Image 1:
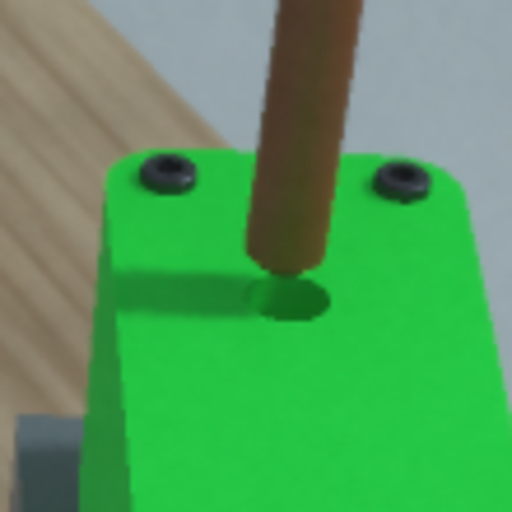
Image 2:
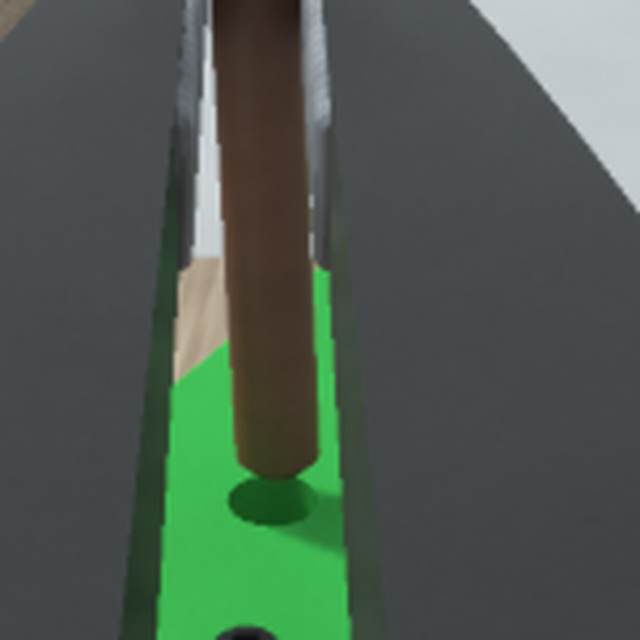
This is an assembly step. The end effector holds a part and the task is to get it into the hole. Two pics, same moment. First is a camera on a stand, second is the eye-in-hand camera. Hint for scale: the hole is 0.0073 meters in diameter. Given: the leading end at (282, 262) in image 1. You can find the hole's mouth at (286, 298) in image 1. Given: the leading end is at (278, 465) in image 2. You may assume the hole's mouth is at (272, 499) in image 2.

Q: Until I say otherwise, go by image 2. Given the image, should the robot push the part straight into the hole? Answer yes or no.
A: Yes. It's lined up and straight, so guide it straight in.
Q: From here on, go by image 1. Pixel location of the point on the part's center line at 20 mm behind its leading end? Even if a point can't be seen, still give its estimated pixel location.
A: (312, 55)
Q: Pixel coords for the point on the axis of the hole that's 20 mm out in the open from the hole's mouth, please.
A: (310, 94)
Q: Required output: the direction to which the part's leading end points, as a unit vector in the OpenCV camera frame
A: [-0.02, 0.83, 0.55]
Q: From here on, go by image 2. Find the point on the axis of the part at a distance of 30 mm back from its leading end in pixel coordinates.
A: (260, 115)
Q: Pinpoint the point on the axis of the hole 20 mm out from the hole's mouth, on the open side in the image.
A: (269, 273)
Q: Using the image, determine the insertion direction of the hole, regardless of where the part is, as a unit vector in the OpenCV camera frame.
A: [0.02, 0.96, 0.28]
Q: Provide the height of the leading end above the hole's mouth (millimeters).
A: 3.4 mm
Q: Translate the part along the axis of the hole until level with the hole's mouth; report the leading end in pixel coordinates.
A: (279, 503)
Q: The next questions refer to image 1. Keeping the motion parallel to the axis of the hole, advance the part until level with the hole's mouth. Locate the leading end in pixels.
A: (278, 296)
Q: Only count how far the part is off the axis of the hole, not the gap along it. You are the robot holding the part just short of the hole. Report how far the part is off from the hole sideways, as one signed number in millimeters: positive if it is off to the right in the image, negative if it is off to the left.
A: -0.7 mm
